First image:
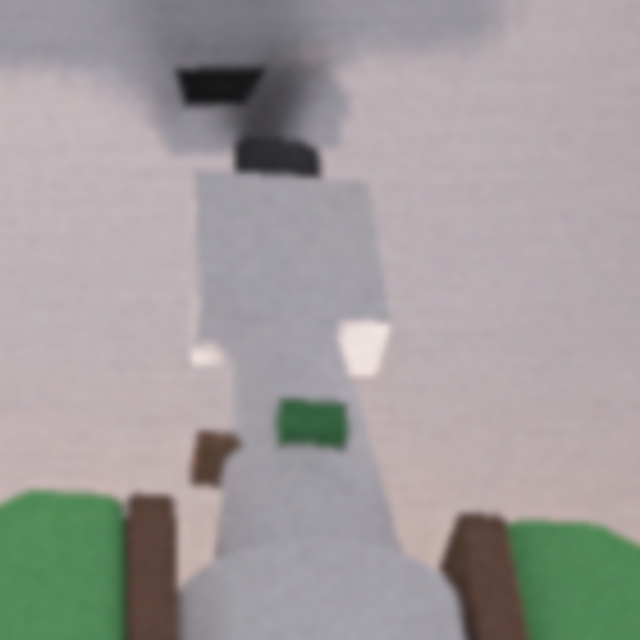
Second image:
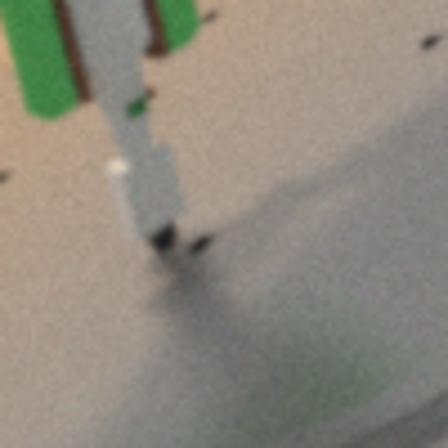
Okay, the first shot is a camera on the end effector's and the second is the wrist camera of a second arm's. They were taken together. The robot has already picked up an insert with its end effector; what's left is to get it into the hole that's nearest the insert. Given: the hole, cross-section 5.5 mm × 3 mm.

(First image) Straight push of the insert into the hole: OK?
Not yet. Tilt the insert's tail end 6° right and 7° away from the camera, pivoting on its tip. Move the insert 2 mm left and 6 mm toward the camera. Then slide it straight in.
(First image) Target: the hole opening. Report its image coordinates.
[218, 86]
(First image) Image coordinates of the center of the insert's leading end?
[270, 149]
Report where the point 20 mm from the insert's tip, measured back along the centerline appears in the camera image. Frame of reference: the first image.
[293, 393]
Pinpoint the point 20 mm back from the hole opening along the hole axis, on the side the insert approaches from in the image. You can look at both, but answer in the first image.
[280, 353]
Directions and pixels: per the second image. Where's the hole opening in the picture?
[200, 244]
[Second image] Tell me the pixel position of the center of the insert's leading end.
[162, 250]
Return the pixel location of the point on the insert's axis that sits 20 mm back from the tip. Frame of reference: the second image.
[131, 133]
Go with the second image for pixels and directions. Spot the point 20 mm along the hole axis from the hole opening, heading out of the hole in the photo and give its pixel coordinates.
[150, 133]
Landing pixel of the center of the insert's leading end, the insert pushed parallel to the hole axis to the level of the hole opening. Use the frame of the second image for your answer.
[163, 252]
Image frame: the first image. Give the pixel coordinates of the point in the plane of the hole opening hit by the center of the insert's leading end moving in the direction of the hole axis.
[269, 144]
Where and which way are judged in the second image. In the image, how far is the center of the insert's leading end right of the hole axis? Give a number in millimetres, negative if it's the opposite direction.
-6
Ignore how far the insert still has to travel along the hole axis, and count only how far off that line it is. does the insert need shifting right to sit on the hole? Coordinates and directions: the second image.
yes
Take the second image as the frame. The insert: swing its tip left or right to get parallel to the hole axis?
right
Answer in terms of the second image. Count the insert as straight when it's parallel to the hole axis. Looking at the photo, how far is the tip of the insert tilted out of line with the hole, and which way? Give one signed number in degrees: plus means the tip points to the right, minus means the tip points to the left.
-9°
